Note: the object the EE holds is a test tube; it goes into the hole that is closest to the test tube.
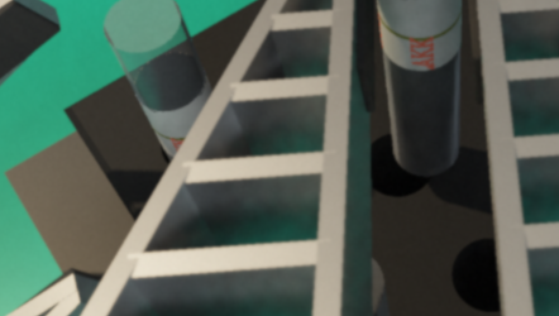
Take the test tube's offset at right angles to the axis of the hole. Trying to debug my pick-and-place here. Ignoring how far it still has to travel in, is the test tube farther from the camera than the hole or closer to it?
Closer
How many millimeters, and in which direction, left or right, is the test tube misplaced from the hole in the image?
5.1 mm, right
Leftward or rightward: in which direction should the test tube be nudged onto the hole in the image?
Leftward
